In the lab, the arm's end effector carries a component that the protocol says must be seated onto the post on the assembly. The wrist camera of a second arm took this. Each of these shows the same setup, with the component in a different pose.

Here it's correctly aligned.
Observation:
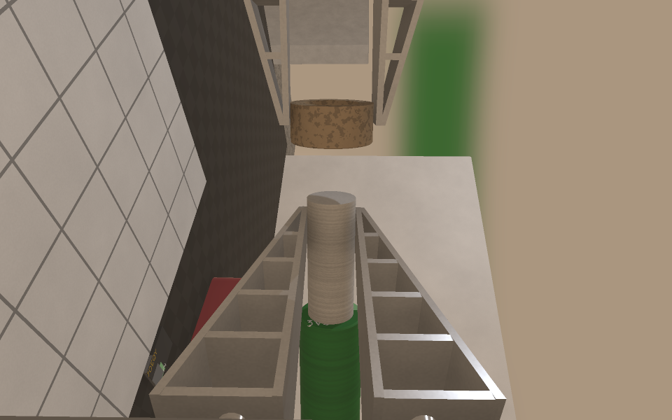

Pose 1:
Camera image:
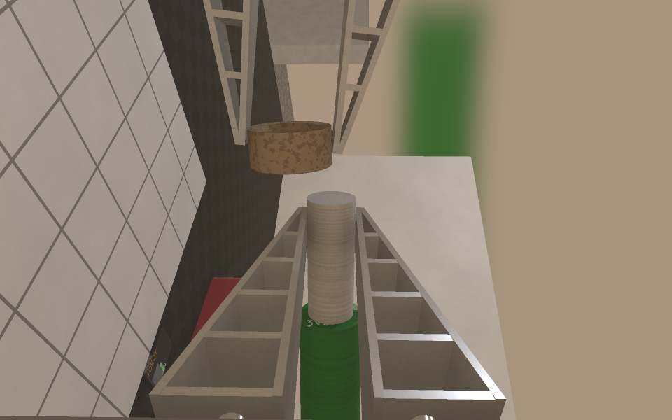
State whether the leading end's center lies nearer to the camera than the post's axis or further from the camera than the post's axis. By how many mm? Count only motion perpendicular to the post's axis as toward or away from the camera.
Nearer, 1.7 mm
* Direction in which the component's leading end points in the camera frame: [0.03, 0.95, 0.31]

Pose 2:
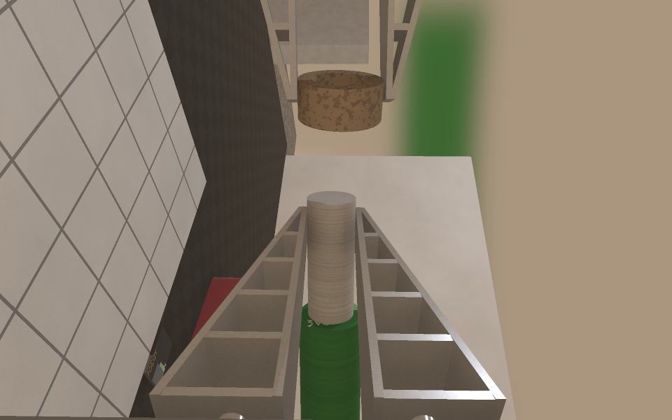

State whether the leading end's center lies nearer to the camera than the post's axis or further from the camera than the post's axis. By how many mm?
Nearer, 0.7 mm
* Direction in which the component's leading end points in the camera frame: [-0.03, 0.88, 0.47]

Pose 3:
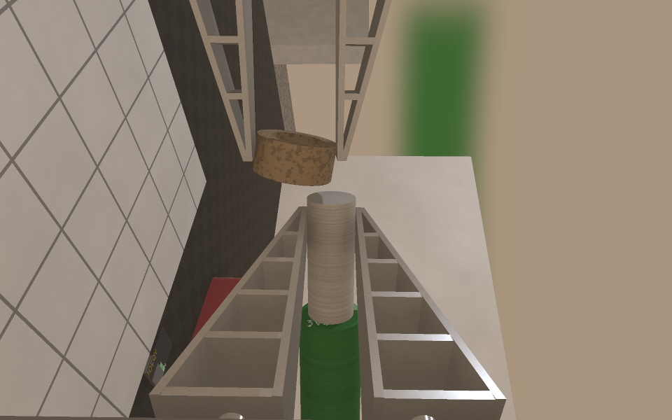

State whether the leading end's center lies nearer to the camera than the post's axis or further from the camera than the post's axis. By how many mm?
Further, 2.6 mm
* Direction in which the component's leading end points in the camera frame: [-0.17, 0.94, 0.29]

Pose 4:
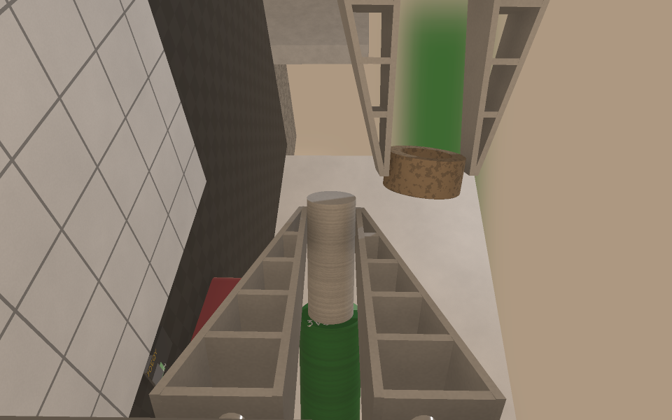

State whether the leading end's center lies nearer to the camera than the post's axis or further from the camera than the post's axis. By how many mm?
Further, 8.4 mm
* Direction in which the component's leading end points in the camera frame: [-0.09, 0.95, 0.30]
